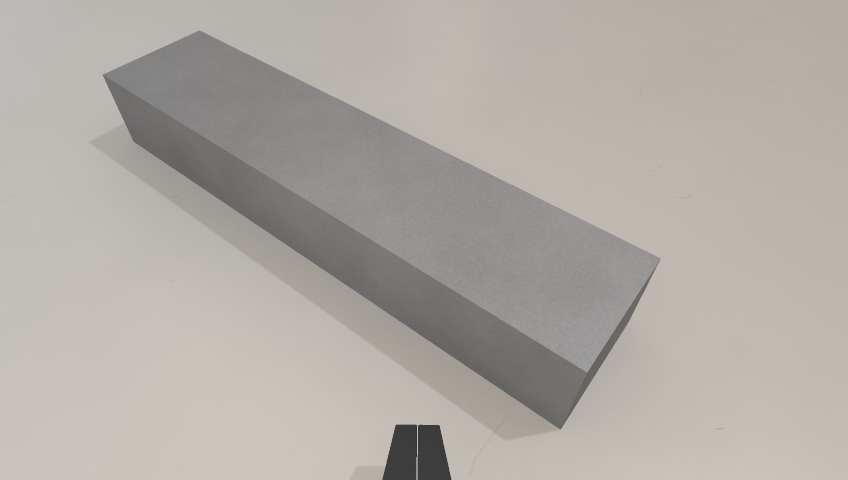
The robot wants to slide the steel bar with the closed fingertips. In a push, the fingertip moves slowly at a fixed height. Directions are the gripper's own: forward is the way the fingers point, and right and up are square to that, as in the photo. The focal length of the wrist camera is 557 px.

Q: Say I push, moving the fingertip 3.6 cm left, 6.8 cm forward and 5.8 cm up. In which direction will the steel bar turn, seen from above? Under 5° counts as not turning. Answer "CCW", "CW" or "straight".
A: straight
